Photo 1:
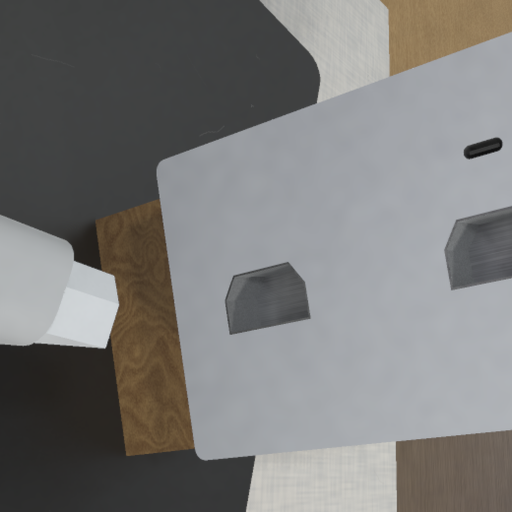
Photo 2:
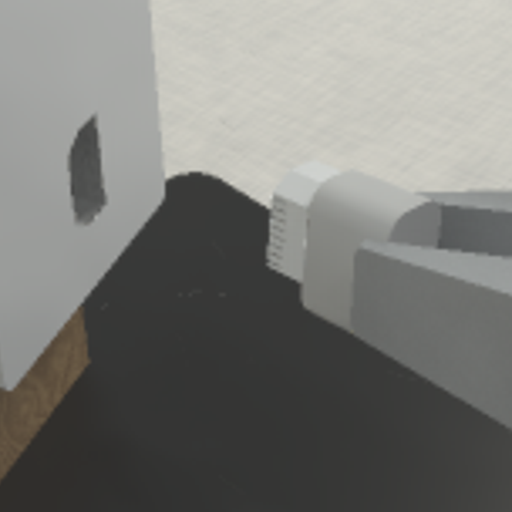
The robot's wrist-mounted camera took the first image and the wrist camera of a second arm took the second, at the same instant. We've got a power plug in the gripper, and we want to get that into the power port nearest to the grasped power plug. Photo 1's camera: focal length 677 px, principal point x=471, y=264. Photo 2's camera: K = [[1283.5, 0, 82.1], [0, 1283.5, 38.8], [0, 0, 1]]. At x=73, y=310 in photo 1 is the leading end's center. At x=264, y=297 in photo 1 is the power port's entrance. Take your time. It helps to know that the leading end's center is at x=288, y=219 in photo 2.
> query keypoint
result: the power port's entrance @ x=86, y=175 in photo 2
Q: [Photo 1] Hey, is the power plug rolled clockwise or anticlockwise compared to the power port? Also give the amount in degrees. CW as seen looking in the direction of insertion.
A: clockwise, 11°

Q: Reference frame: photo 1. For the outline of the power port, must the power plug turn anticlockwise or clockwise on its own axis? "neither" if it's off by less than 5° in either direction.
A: anticlockwise

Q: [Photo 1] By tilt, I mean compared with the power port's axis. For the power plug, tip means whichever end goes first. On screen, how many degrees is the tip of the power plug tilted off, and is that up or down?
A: 20°, down

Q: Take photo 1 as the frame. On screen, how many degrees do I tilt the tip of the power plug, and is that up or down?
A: 20°, up

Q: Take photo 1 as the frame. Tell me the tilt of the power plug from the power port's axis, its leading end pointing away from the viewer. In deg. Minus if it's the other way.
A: 0

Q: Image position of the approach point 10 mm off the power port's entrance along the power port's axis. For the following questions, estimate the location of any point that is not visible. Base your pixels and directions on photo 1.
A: x=232, y=299

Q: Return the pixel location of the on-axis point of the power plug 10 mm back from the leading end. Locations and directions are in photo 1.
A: x=15, y=292

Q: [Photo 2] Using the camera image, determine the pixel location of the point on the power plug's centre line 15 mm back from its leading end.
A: x=349, y=247

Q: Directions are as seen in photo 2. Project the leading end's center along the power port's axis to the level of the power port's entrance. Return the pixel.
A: x=86, y=175

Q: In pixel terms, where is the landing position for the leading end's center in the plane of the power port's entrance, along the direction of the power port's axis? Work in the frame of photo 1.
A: x=264, y=298
